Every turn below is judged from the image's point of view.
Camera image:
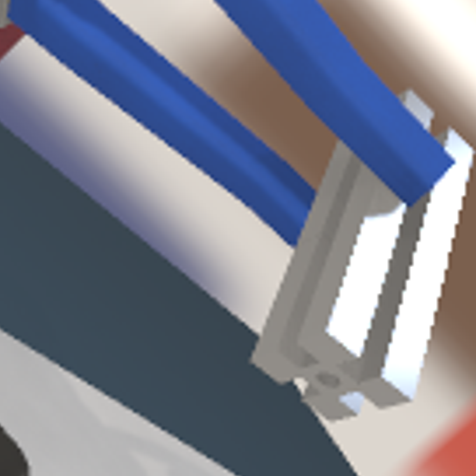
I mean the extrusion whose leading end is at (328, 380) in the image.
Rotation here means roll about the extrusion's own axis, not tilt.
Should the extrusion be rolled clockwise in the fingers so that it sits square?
No

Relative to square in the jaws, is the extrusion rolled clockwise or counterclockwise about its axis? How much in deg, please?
Clockwise, 14°

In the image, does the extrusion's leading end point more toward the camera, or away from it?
Toward
